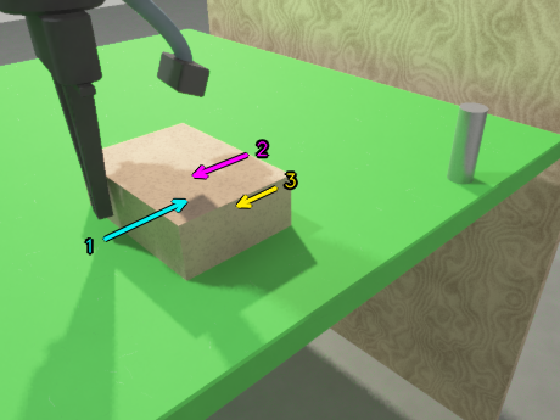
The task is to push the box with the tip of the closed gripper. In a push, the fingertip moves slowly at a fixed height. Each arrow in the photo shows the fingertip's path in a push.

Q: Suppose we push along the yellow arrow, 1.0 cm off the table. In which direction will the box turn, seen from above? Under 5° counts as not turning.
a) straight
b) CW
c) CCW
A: b
